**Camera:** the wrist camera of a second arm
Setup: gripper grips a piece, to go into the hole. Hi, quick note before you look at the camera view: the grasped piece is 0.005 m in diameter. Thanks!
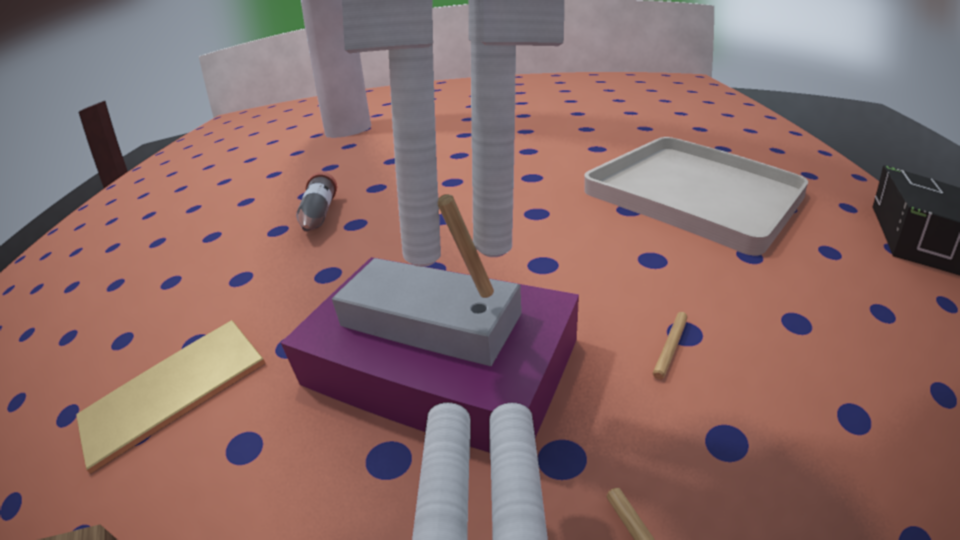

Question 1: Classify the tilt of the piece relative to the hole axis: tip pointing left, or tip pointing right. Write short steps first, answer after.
Tip at [487, 293]
30 mm back along its center line: [457, 226]
If it were straight, that would be at [479, 212]
The difference has a component of 23.8 px left
At about 3.4 px/mm, that's 23.8 / 3.4 = 7.0 mm
Its upper end leans asin(7.0 / 30) = 13° that way, so its tip points right
Answer: right
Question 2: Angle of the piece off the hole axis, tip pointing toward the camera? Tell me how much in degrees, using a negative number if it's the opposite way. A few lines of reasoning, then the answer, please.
If it were straight, the piece would be seen about 54° from end-on
It's seen about 45° from end-on
Its upper end leans 54 - 45 = 9° toward the camera, so its tip points away from the camera
Answer: -9
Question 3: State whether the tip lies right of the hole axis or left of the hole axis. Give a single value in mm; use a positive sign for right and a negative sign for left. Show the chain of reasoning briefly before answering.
Tip at [487, 293], hole at [478, 308]
Gap along the axis ≈ 5.4 mm
Pushed straight in, it lands at [488, 306]
Its miss has a component of 9.9 px right
Scale that way ≈ 2.96 px/mm
Offset = 9.9 / 2.96 = 3.3 mm
Answer: 3.3
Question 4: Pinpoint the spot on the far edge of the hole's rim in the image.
[478, 303]
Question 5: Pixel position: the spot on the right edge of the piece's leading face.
[492, 292]
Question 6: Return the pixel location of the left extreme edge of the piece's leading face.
[482, 295]
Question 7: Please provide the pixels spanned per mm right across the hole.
3.0
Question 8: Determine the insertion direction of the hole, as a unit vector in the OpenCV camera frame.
[0.08, 0.83, 0.55]
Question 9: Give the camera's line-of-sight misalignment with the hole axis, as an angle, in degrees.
52°
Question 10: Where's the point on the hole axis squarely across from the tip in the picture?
[477, 295]
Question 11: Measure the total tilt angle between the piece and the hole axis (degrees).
17°
